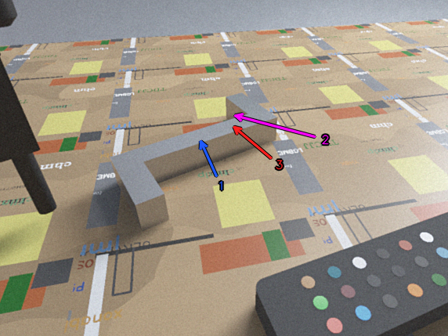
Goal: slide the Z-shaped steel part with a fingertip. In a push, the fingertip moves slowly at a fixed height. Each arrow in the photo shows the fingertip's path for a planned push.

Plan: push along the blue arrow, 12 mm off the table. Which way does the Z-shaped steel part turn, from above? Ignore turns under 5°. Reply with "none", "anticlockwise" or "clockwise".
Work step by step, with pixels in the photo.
The push goes from [216, 175] to [200, 141].
In the photo, it goes mostly up.
The center of mass is at [202, 147].
The push's line passes through the center of mass.
Pushing up, through the center of mass, slides it with almost no turn.
Answer: none
